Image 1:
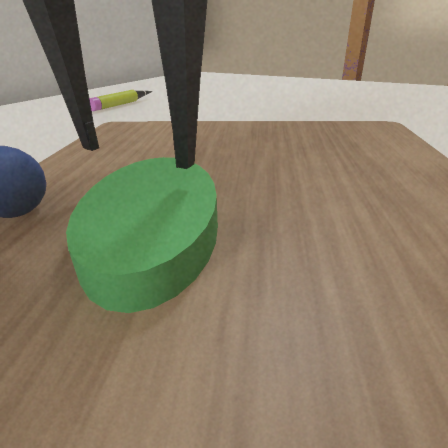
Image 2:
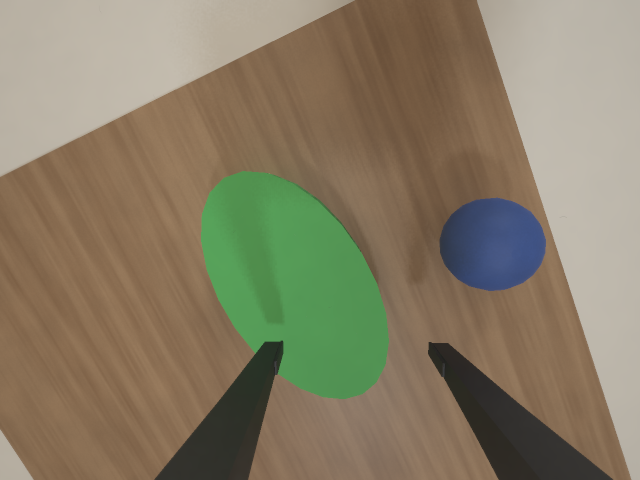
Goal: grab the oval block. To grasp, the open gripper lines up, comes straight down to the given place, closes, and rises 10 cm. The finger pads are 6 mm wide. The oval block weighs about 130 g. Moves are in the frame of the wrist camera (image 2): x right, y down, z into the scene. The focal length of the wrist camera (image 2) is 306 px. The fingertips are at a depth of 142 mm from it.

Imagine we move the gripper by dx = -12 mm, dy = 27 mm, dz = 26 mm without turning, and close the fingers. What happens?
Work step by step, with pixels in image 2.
Open fingertips: [267, 378] and [389, 380]
Their height above the table: 10 mm
Way in: clear.
The fingers overlap it by 10 mm from their tips.
They only catch its edge, so the first finger pushes it aside.
Answer: A finger catches its edge, and pushes it aside.

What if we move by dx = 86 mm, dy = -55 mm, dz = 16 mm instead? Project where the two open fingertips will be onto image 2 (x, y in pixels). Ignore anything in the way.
[452, 230] and [584, 229]

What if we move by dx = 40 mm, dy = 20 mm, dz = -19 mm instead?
[377, 411] and [546, 414]
